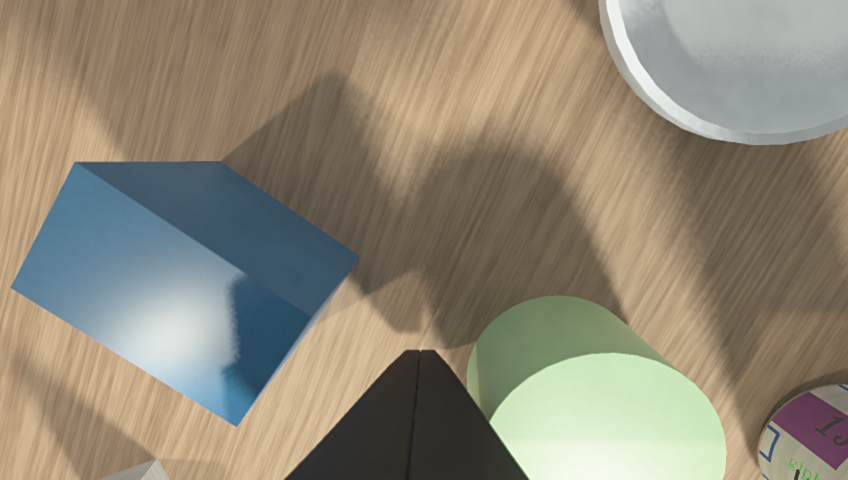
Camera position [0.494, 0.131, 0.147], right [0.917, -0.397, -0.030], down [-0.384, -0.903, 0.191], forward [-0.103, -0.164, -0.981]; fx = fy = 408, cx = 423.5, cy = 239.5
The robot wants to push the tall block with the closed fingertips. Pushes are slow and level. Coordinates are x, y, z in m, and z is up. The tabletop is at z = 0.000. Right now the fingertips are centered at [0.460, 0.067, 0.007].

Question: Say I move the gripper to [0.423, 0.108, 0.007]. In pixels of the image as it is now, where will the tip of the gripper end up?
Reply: [281, 298]

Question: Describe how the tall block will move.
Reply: It slides, and turns clockwise by about 35° (seen from above).
